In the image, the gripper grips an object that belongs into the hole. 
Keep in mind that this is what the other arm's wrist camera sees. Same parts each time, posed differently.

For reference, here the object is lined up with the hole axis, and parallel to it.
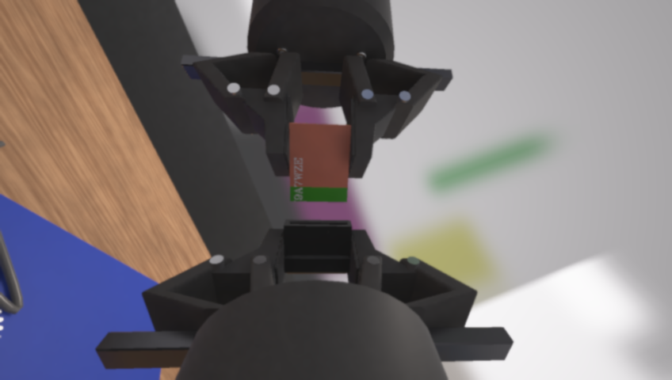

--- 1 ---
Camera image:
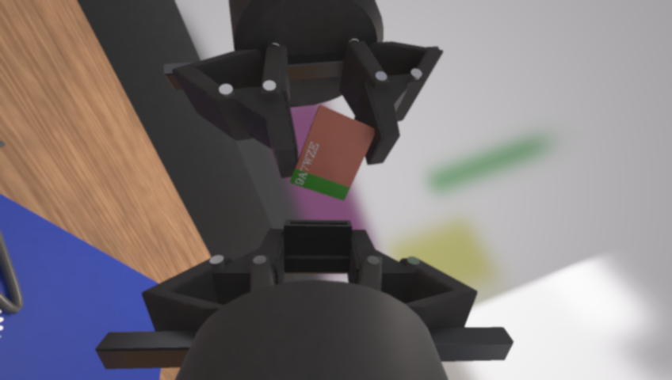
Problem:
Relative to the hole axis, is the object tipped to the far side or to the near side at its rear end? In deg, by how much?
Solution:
near side, 3°
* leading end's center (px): (317, 191)

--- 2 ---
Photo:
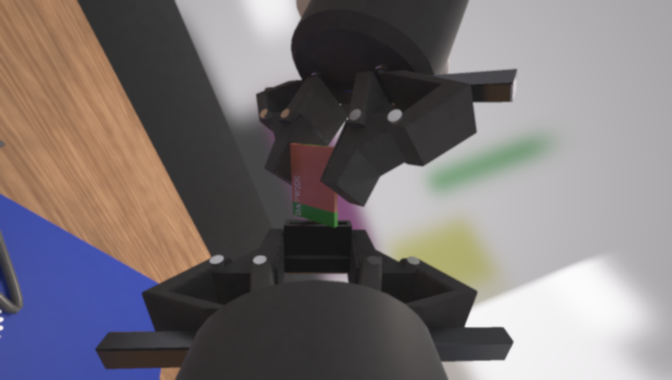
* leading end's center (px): (314, 220)

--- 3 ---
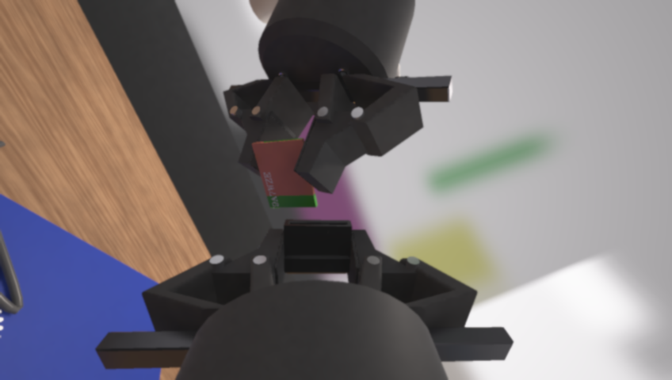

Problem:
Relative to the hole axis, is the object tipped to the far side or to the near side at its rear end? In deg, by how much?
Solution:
near side, 8°
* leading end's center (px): (293, 206)

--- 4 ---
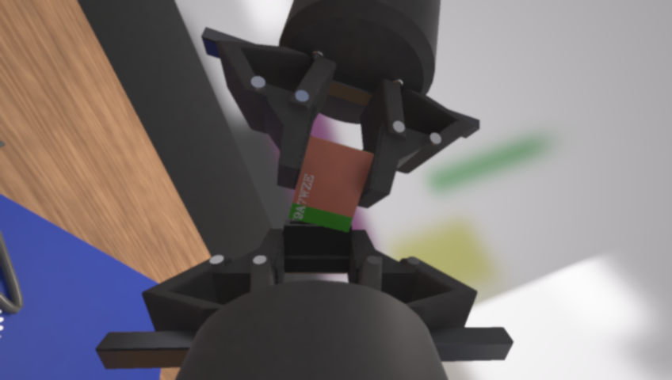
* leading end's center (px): (318, 224)

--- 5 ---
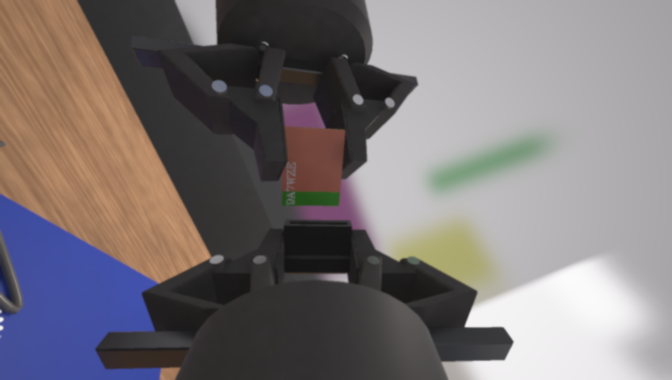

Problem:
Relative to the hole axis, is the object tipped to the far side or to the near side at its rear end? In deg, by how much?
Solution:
near side, 3°
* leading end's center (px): (310, 205)

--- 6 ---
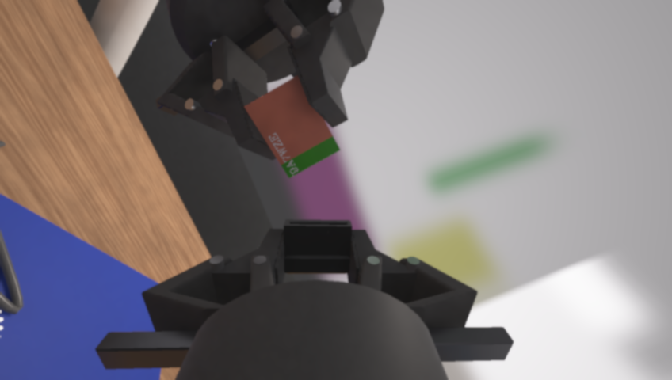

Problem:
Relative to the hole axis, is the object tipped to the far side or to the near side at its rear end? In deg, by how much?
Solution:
near side, 3°
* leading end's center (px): (314, 163)

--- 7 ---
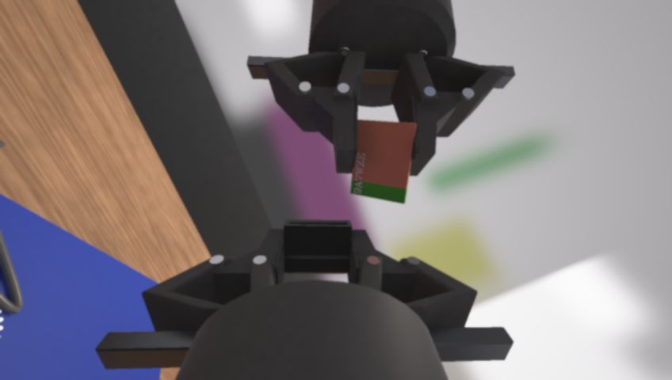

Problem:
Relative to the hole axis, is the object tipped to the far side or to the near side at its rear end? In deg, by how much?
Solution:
far side, 1°
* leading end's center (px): (376, 198)
